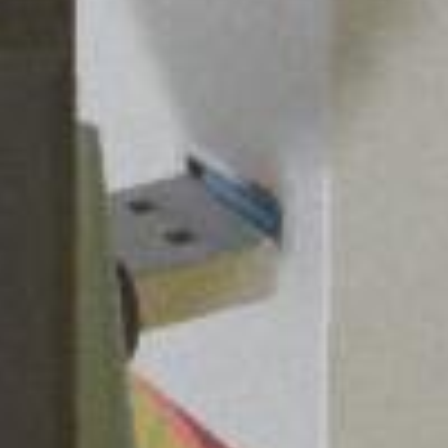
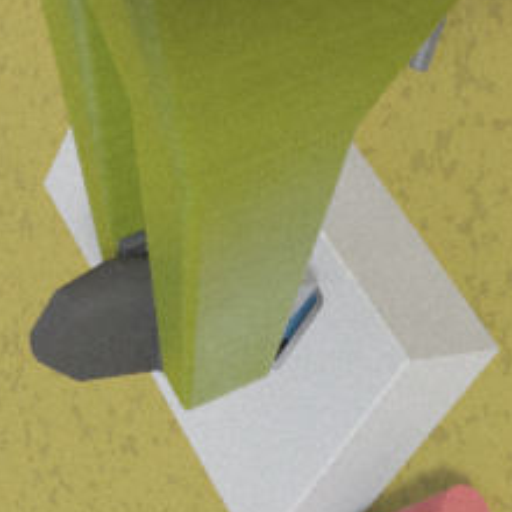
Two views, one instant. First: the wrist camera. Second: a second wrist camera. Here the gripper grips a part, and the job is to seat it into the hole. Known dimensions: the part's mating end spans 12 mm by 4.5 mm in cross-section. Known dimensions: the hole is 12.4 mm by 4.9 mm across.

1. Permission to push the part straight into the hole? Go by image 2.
Not yet. Turn the part 3° anticlockwise, as seen from its rear end. Shift the part 2.3 mm toward the bottom of the picture and 2.7 mm further from the camera. Then push it straight in.
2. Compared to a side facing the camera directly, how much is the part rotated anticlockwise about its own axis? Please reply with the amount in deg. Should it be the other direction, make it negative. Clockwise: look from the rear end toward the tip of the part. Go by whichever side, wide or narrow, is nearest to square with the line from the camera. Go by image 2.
35
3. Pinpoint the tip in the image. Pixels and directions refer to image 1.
(231, 233)
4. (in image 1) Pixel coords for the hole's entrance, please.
(228, 212)
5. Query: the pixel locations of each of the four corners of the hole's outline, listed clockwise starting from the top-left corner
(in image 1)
(185, 151), (274, 209), (273, 275), (185, 214)
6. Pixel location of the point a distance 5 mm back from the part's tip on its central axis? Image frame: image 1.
(169, 249)
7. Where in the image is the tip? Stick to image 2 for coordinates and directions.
(288, 299)
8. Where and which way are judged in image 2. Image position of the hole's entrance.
(287, 317)
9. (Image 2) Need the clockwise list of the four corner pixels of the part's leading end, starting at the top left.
(303, 255), (320, 283), (274, 342), (258, 315)
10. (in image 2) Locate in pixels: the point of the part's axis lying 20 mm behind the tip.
(165, 313)
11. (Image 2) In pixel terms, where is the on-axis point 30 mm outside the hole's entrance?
(94, 338)
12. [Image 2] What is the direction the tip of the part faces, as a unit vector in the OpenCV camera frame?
[0.78, -0.13, 0.61]
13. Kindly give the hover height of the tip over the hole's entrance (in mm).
1.8
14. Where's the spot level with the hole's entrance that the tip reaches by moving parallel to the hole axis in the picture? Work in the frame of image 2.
(299, 298)
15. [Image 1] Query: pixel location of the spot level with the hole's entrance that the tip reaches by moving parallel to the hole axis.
(254, 228)
